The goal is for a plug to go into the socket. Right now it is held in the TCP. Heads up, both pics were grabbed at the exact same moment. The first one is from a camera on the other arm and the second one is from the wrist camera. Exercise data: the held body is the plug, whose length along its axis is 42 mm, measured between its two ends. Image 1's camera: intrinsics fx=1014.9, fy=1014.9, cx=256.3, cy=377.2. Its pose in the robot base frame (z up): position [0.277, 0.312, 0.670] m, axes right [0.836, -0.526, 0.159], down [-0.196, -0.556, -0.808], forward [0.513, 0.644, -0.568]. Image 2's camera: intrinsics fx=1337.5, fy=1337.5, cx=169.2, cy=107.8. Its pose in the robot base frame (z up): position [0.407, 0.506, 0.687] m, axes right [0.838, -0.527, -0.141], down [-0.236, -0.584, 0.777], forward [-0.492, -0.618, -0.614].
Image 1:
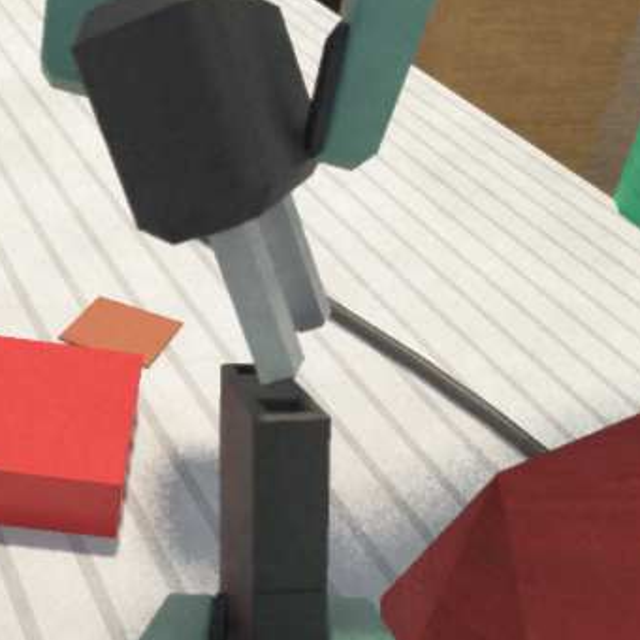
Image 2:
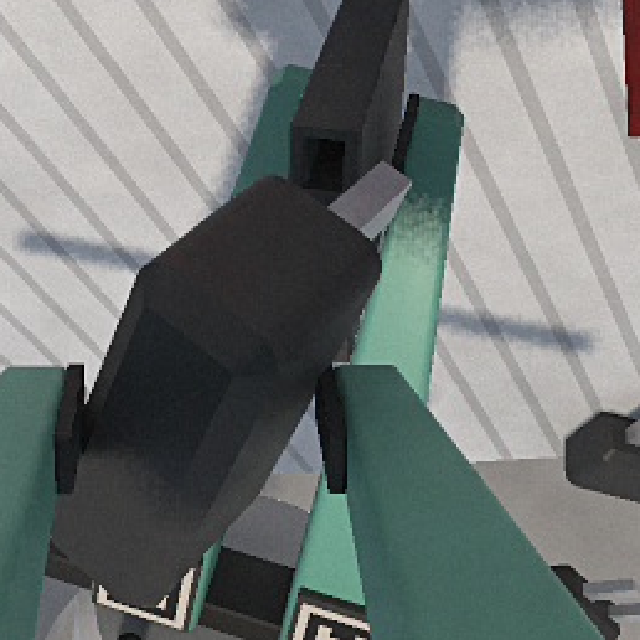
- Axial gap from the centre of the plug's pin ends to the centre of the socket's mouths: 4.2 mm
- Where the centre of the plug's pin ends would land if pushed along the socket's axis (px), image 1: (300,381)
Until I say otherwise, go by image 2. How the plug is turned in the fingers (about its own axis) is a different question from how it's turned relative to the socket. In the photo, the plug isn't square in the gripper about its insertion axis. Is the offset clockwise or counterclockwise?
Clockwise
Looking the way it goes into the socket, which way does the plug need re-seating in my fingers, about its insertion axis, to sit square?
Counterclockwise
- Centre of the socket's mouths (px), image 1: (268,385)
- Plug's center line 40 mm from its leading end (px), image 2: (144,453)
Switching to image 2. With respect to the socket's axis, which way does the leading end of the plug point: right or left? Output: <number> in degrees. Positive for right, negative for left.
20
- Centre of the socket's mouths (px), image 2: (320,248)
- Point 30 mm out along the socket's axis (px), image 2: (270,405)
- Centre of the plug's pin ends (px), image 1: (301,348)
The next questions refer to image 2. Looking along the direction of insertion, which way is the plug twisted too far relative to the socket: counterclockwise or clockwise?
clockwise
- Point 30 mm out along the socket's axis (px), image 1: (271,127)
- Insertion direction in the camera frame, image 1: [-0.01, 0.98, 0.19]
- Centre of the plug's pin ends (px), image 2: (352,257)
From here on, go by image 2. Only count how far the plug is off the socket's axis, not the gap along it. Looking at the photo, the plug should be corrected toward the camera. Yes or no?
No
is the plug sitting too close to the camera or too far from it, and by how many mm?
too close to the camera, 2.7 mm
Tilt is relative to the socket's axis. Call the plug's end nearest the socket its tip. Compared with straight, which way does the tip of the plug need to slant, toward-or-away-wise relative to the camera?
Away from the camera
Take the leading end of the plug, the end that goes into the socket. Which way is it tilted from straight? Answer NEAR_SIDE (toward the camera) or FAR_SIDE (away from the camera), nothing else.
NEAR_SIDE
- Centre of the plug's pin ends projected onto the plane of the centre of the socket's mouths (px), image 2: (357,239)
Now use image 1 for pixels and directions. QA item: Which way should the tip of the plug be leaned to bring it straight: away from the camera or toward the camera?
The tip should be leaned 4° toward the camera.
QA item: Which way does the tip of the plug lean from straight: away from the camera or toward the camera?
The tip leans 4° away from the camera.
